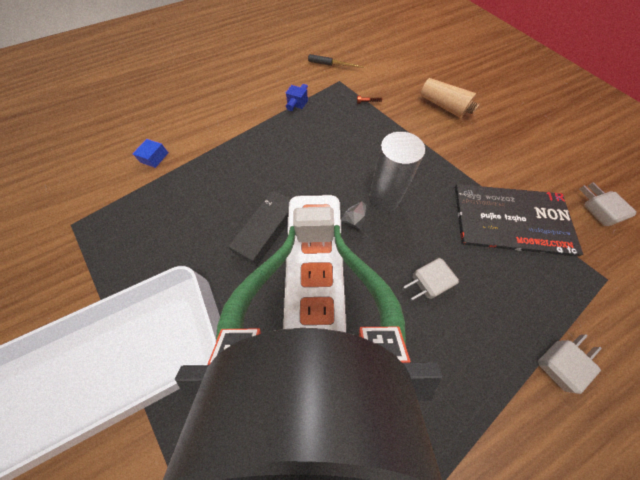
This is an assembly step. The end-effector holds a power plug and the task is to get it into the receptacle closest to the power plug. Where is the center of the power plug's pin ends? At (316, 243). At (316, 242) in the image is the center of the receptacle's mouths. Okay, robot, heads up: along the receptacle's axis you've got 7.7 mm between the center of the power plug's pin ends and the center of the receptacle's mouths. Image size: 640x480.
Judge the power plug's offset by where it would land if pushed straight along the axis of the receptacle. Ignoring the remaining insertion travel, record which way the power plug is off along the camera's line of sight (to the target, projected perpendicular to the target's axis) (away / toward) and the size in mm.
Toward, 4.7 mm
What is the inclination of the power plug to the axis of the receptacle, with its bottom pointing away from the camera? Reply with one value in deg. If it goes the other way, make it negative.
+1
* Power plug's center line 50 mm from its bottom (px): (313, 215)
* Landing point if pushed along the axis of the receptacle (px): (316, 246)
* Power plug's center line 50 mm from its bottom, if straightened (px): (314, 214)
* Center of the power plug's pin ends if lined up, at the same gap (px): (316, 238)
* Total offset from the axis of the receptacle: 4.7 mm
